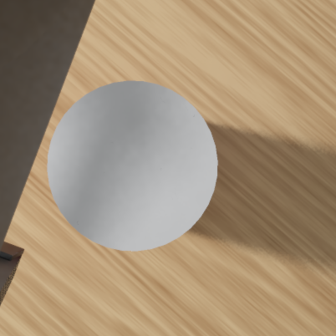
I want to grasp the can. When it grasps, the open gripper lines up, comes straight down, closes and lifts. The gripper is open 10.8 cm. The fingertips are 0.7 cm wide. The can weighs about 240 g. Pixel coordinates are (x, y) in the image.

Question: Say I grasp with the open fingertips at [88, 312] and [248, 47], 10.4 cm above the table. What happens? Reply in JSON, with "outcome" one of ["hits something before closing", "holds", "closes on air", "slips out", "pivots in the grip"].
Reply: {"outcome": "holds"}
